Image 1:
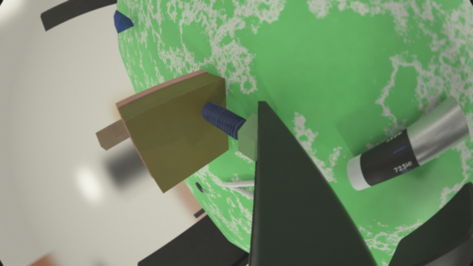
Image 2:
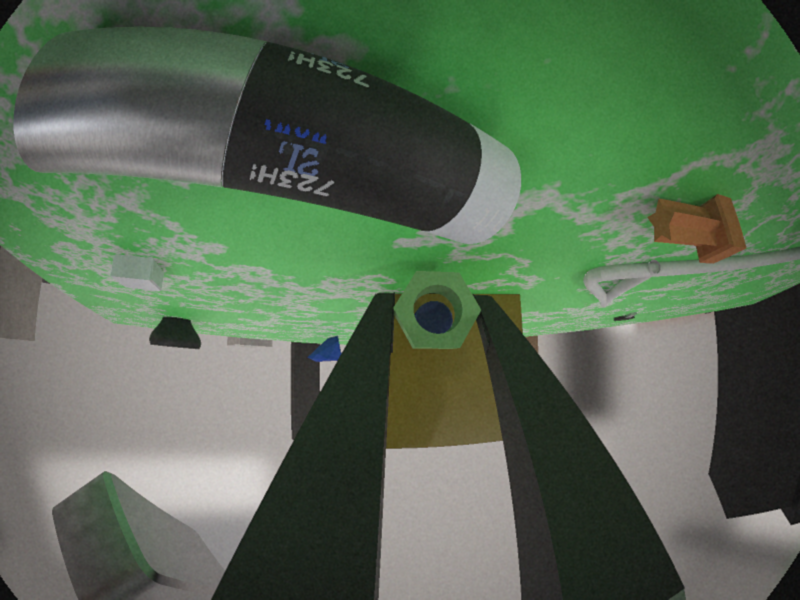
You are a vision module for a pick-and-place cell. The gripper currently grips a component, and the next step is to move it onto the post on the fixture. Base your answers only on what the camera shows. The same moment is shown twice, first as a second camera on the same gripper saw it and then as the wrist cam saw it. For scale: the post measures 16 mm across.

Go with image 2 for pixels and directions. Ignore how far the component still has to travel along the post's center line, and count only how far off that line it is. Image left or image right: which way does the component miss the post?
Image left

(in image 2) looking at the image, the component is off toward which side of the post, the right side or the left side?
the left side

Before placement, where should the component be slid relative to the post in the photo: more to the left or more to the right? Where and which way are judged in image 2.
It should be slid more to the right.

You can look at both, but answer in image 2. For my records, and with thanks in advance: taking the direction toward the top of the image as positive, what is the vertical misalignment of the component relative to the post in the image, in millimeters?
+1.0 mm
